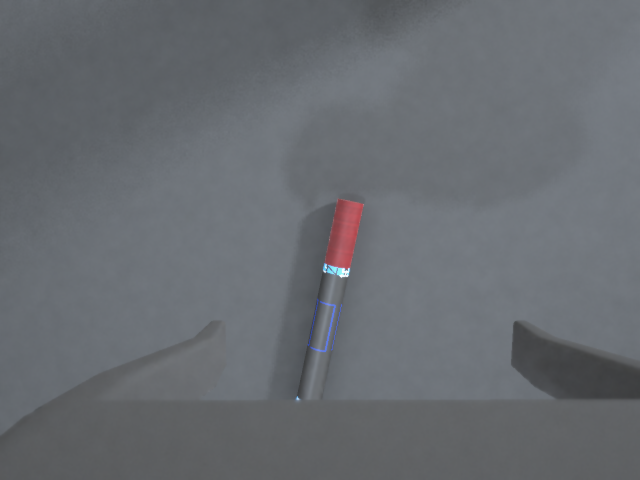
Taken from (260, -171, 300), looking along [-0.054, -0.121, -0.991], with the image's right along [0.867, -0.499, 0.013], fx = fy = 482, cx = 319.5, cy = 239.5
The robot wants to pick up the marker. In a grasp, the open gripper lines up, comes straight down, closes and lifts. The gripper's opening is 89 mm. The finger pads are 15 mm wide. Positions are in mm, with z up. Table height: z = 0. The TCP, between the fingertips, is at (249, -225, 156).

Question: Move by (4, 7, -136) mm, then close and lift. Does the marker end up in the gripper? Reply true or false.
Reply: false
